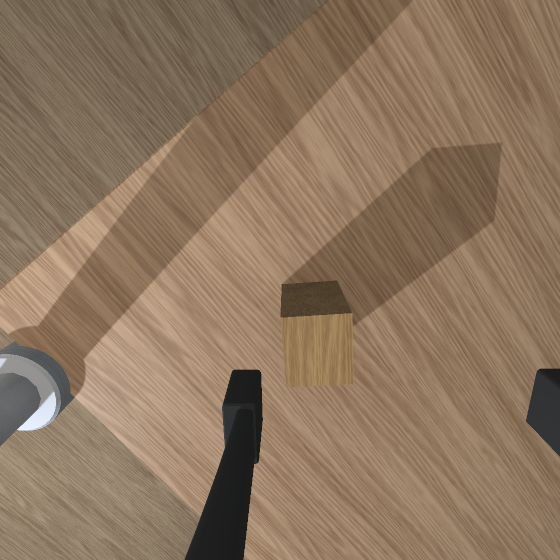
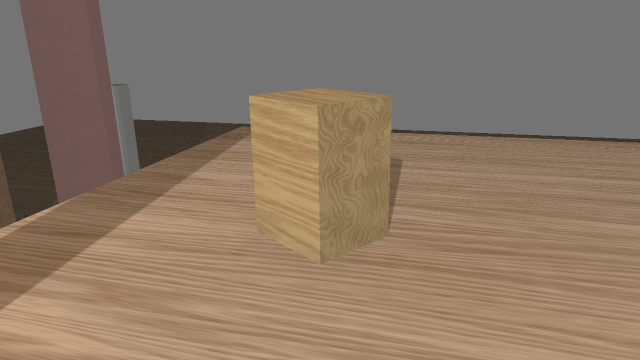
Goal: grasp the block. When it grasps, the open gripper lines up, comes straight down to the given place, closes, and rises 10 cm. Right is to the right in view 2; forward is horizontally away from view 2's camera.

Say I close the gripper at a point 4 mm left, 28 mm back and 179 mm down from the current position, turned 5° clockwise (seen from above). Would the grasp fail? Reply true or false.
true
